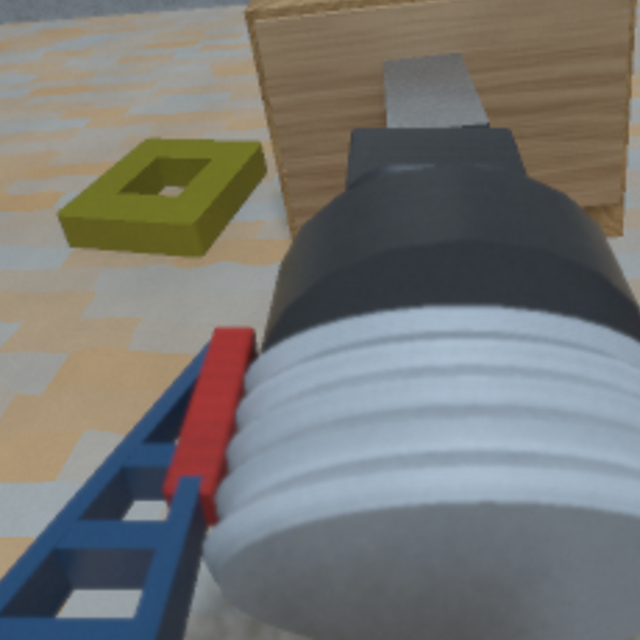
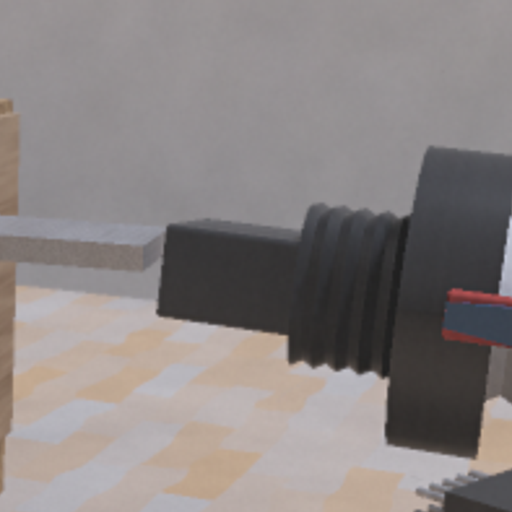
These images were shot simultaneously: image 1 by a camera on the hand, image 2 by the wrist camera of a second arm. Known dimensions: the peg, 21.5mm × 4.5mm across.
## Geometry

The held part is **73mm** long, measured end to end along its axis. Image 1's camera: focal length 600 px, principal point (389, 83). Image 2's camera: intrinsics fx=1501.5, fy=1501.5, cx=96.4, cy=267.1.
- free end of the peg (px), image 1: (439, 137)
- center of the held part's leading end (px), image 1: (430, 159)
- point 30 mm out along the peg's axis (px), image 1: (459, 223)
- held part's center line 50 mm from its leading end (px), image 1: (453, 372)
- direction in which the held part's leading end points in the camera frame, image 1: [0.00, -0.44, 0.90]
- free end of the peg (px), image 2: (156, 249)
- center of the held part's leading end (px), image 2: (182, 264)
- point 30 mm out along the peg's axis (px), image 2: (328, 262)
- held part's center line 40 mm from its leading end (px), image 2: (417, 297)
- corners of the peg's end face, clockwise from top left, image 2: (143, 245), (169, 227), (167, 251), (142, 272)
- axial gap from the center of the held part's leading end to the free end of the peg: 5.3 mm
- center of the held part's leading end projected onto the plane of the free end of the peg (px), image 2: (152, 262)
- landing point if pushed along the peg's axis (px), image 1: (428, 147)
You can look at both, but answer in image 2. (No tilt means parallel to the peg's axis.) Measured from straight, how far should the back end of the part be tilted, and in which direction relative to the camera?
1.8°, away from the camera
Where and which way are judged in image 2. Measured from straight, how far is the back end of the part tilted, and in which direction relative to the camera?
1.8°, toward the camera
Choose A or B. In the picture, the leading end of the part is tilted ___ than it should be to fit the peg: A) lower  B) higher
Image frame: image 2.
B
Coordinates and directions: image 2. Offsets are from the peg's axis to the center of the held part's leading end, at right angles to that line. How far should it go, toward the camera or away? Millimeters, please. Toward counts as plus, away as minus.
-2.2 mm
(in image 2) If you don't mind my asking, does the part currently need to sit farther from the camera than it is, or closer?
farther
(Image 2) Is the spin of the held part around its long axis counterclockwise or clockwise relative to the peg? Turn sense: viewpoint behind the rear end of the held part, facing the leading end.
clockwise
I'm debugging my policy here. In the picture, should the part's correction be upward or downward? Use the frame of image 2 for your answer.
Upward
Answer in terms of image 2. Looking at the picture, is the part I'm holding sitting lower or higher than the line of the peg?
lower
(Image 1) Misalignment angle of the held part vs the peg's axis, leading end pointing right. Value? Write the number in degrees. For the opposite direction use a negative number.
2.6
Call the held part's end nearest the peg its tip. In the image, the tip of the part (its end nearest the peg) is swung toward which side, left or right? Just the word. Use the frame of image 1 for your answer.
right
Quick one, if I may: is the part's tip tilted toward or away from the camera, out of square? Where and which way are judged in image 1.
Toward
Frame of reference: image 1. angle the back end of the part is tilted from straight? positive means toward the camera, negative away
-2.6°
